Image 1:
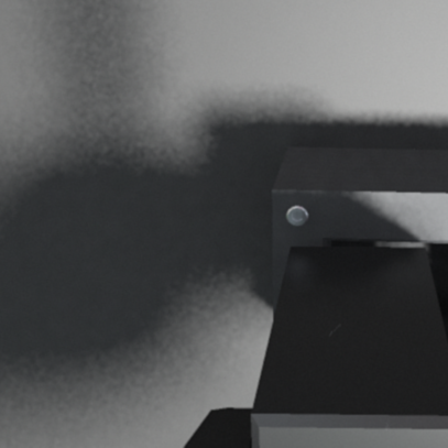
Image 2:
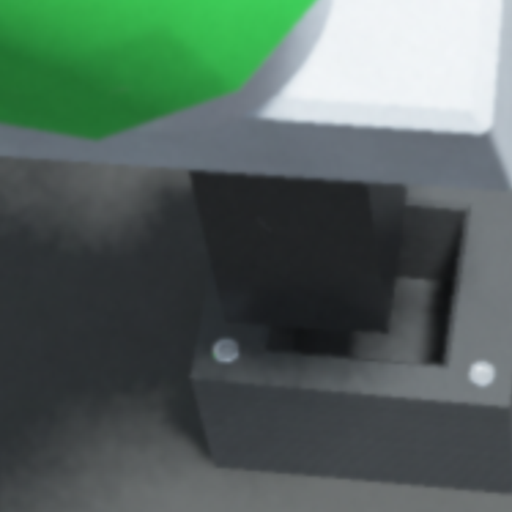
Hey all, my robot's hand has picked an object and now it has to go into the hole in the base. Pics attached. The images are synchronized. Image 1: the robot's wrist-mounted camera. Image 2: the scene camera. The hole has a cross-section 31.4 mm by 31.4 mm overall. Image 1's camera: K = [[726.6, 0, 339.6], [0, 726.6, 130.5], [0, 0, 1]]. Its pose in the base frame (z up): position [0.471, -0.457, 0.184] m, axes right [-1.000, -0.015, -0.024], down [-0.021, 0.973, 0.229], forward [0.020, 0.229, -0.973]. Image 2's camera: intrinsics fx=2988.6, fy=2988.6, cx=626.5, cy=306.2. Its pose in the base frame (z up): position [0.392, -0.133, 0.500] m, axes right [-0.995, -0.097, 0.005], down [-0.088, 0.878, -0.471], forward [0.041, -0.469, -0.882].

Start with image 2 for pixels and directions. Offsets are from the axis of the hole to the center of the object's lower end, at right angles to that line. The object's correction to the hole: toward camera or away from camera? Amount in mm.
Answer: Toward camera, 4.0 mm.

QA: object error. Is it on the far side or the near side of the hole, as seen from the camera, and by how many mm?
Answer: Far side, 4.0 mm
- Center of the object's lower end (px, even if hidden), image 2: (317, 259)

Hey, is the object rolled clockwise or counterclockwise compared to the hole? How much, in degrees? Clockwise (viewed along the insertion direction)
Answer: Counterclockwise, 1°
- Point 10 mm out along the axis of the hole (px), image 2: (362, 248)
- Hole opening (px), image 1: (397, 310)
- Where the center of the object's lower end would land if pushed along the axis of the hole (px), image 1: (357, 302)

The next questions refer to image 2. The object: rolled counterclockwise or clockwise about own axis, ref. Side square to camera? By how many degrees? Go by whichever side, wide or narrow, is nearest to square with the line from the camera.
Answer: Clockwise, 16°
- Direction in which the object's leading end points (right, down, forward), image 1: [0.02, -0.23, 0.97]
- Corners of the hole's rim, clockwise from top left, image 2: (292, 192), (465, 207), (443, 362), (265, 346)

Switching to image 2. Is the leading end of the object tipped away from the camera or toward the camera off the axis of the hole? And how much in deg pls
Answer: 0°
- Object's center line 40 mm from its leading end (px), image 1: (357, 418)
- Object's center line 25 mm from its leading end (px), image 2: (305, 187)
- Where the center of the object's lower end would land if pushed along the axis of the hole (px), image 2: (318, 263)
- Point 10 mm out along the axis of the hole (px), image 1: (399, 333)
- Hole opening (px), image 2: (366, 276)
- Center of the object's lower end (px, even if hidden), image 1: (357, 305)
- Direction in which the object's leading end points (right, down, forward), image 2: [-0.01, 0.47, 0.88]
